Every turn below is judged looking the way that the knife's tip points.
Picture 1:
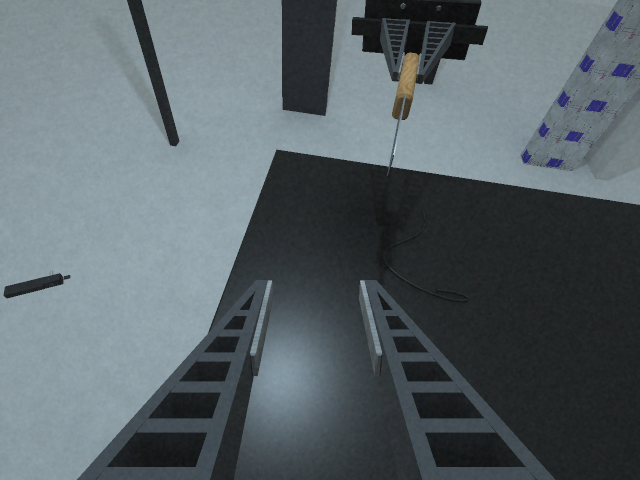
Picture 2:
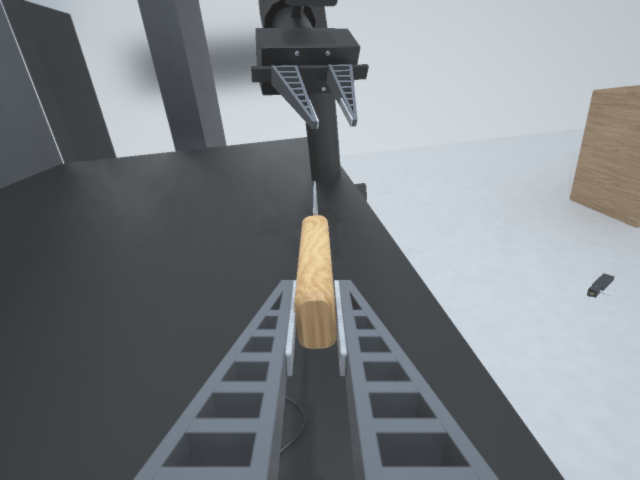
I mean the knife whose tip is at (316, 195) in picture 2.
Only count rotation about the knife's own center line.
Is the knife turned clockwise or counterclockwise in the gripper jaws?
Counterclockwise

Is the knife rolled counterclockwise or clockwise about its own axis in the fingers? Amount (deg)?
Counterclockwise, 4.2°
